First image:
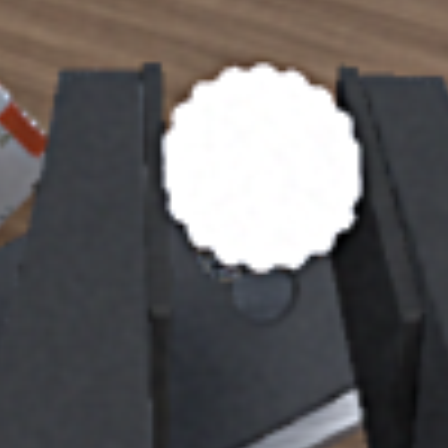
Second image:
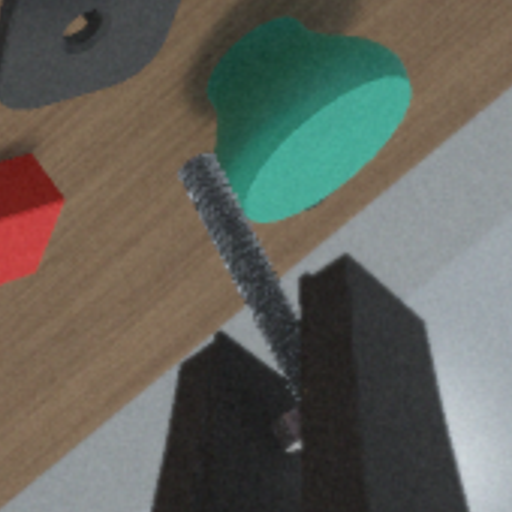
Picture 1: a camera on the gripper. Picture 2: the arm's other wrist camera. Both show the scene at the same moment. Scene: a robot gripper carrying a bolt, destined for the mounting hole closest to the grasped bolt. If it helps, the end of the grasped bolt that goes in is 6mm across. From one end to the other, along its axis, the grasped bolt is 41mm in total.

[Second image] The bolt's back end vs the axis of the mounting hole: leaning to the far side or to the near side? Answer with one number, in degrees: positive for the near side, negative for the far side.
-4
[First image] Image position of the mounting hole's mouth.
(260, 287)
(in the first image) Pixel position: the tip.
(224, 249)
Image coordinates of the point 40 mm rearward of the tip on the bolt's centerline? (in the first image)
(261, 167)
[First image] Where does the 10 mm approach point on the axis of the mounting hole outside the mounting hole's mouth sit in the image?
(250, 274)
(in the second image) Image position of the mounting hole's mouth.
(86, 31)
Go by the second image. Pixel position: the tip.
(195, 163)
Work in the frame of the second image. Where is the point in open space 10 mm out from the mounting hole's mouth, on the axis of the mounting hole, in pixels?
(125, 82)
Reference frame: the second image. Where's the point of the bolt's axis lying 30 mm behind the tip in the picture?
(296, 356)
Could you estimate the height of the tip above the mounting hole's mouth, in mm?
26.2 mm
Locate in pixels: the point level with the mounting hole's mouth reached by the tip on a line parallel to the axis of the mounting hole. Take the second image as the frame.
(90, 27)
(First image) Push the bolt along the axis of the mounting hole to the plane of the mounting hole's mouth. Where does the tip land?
(252, 286)
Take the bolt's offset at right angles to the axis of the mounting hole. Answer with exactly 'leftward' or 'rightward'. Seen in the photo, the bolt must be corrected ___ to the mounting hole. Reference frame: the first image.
rightward
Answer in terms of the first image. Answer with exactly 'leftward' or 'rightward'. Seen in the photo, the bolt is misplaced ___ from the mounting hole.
leftward
